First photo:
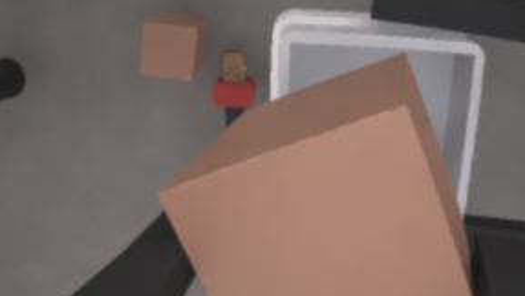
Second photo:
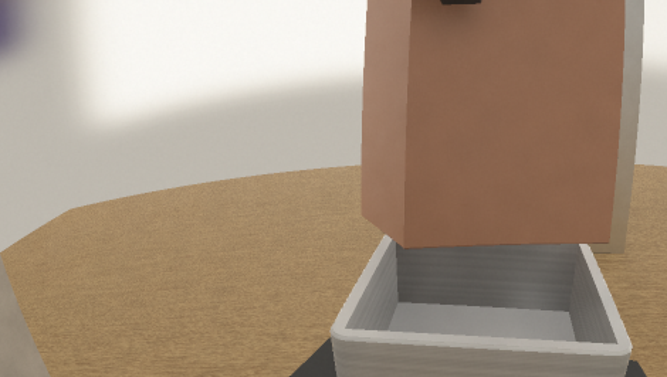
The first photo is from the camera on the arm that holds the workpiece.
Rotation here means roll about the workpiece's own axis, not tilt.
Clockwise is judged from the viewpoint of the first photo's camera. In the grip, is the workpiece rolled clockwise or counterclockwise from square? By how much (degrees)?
25° counterclockwise

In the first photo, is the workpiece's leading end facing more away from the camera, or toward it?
Away

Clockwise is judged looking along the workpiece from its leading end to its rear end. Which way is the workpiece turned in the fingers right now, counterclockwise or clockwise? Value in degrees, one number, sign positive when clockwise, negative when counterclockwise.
+25
